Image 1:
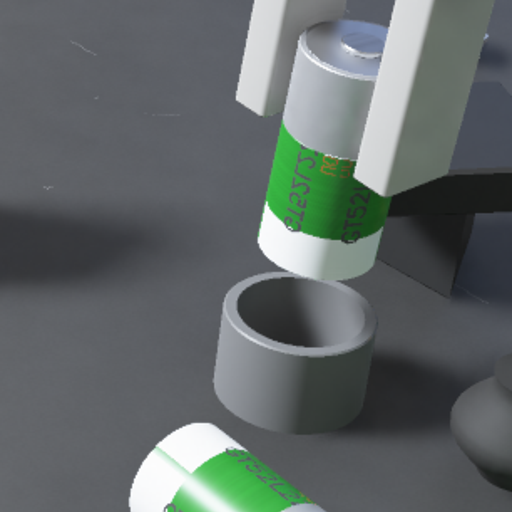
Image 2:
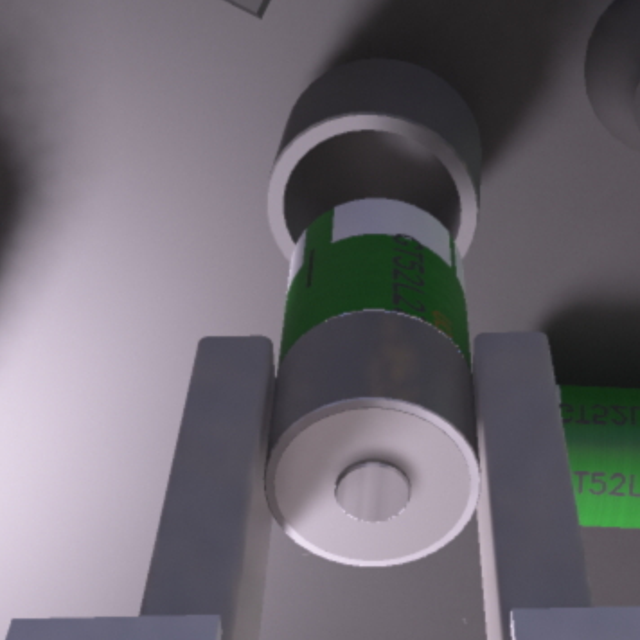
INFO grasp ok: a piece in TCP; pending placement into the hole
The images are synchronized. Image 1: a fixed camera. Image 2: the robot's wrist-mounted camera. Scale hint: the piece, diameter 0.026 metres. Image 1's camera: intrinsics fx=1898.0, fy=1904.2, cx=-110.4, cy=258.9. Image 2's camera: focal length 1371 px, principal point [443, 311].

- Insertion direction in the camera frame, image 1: [-0.02, 0.85, 0.53]

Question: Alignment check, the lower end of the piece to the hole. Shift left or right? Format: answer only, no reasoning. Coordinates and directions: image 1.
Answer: Left
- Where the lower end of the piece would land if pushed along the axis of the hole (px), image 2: [386, 215]
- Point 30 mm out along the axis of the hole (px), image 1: [318, 197]

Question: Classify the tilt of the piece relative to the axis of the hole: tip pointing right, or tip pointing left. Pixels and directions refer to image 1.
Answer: Left

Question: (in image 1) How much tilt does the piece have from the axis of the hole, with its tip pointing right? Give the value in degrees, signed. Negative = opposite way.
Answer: -3
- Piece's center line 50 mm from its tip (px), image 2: [372, 487]

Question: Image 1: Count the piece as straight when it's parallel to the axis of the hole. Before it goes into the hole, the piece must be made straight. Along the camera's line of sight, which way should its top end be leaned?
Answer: Away from the camera

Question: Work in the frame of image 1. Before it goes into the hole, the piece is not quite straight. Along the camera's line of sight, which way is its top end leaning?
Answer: Toward the camera
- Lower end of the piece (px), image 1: [316, 247]
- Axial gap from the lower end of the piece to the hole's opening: 18.4 mm
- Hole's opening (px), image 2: [372, 211]
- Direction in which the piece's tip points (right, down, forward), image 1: [-0.06, 0.82, 0.57]
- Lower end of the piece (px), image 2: [376, 274]
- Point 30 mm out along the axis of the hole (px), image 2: [354, 311]
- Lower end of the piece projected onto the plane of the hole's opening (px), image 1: [305, 316]

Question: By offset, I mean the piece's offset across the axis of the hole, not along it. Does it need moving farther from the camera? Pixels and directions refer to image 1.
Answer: Yes.

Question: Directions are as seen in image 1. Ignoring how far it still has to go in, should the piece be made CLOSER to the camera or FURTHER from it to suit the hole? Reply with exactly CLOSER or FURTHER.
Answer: FURTHER
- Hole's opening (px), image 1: [300, 311]
